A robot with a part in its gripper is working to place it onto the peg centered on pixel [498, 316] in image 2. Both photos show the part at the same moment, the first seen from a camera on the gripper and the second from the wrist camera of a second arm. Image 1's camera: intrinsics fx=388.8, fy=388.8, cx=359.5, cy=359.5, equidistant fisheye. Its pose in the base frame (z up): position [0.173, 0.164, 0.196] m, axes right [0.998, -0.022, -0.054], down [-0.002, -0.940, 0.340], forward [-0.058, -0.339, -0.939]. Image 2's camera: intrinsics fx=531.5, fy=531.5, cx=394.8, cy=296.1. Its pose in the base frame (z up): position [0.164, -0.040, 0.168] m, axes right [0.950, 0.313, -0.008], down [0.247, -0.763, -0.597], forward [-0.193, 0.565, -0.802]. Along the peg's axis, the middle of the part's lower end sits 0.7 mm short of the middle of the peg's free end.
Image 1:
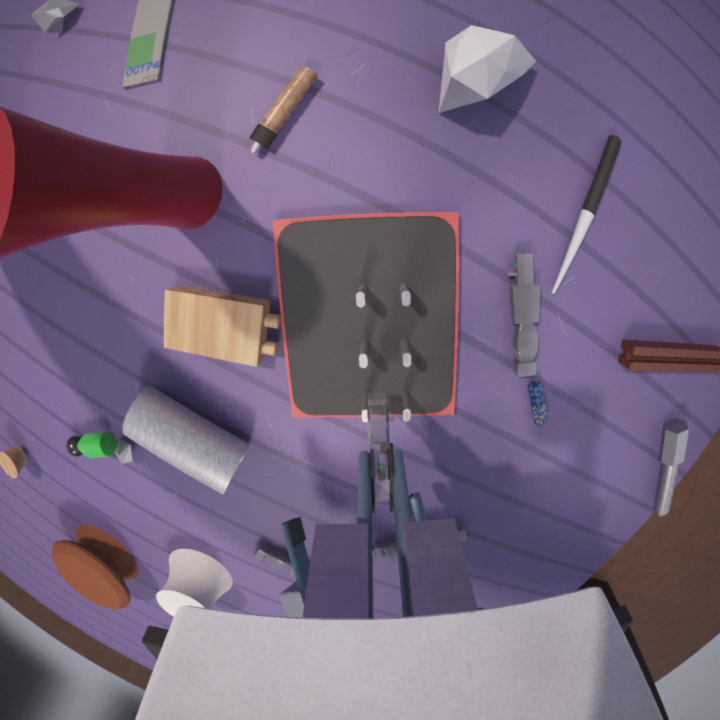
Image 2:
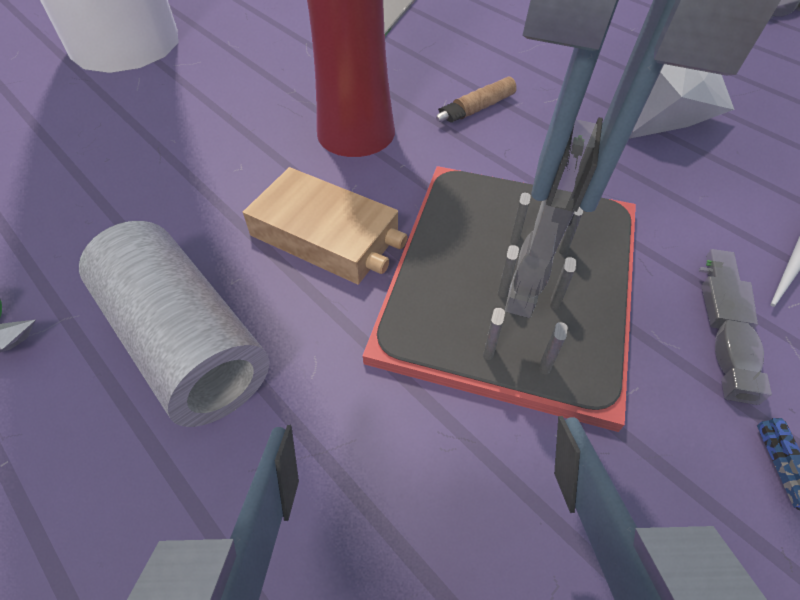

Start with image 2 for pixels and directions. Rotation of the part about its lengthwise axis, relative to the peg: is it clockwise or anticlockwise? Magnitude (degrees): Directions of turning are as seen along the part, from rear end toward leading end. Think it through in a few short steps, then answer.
Across its leading end, its midline runs from (507, 298) to (533, 304)
Matched to the peg, that would run from (507, 298) to (533, 304)
So it's rolled about 0°
=> 0°
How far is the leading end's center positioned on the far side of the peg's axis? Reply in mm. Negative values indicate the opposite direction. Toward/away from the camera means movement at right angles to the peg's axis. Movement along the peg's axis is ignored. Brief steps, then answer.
Image 2: leading end at (520, 301), peg at (498, 316)
Image 1: leading end at (377, 403), peg at (365, 416)
Let g be the gap along the axis, d the offset away from image 2's camera, and s the offset to the right in image 2
s ≈ 5.8 mm
In image 2 it looks 6.9 mm out along the axis: 0.59 g + 0.81 d - 0.02 s = 6.9
In image 1 it looks -7.1 mm out along the axis: 0.47 g - 0.88 d - 0.06 s = -7.1
Solving: g = 0.8 mm, d = 8.1 mm
=> 8.1
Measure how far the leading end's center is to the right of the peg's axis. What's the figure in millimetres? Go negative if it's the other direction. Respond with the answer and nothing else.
5.8
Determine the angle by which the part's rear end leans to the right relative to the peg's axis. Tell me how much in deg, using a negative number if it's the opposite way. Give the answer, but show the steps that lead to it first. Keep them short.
Leading end at (520, 301)
50 mm back along its center line: (560, 195)
If it were straight, that would be at (553, 193)
The difference has a component of 7.7 px to the right
At about 3.77 px/mm, that's 7.7 / 3.77 = 2.0 mm
Its rear end leans asin(2.0 / 50) = 2° that way, so its leading end points to the left
=> 2
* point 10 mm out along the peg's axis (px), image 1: (364, 425)
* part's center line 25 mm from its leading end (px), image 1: (378, 427)
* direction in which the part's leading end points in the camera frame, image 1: [0.01, -0.34, 0.94]
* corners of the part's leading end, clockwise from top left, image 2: (510, 284), (535, 291), (530, 318), (504, 312)
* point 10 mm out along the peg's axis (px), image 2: (502, 298)
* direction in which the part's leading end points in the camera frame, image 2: [-0.03, 0.59, 0.81]
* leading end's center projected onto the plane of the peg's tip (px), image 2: (519, 302)
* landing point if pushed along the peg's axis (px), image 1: (377, 402)
